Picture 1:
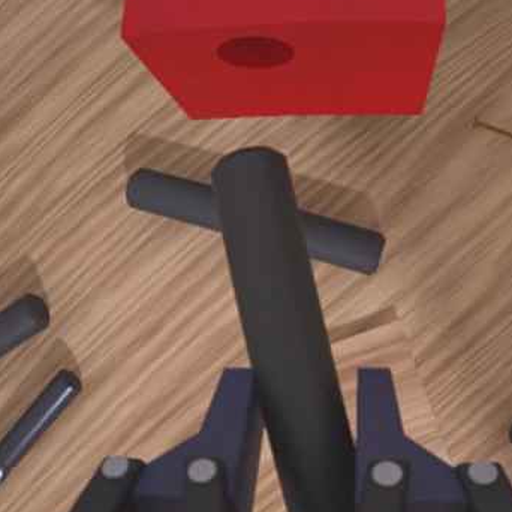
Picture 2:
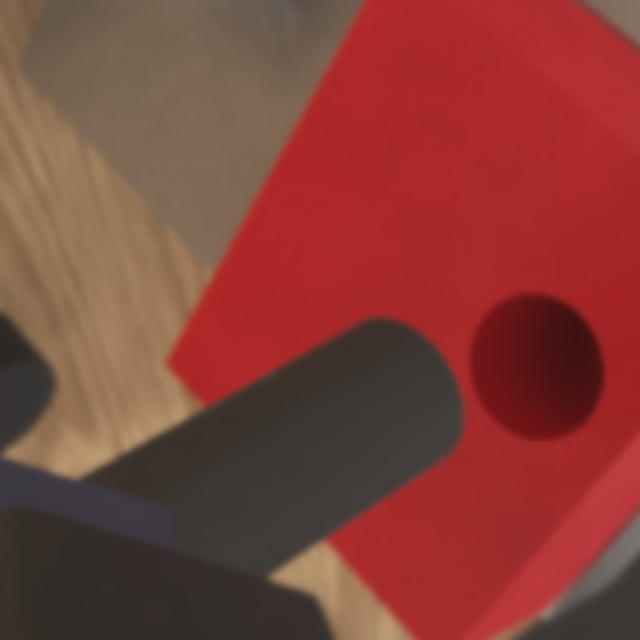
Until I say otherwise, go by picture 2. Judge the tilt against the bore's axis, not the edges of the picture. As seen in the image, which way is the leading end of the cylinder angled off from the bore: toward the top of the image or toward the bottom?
top
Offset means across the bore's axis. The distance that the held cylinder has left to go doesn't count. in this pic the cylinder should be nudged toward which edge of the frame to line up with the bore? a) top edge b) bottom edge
b
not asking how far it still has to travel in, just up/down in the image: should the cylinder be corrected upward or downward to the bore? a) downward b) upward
a
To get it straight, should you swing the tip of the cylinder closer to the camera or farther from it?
farther
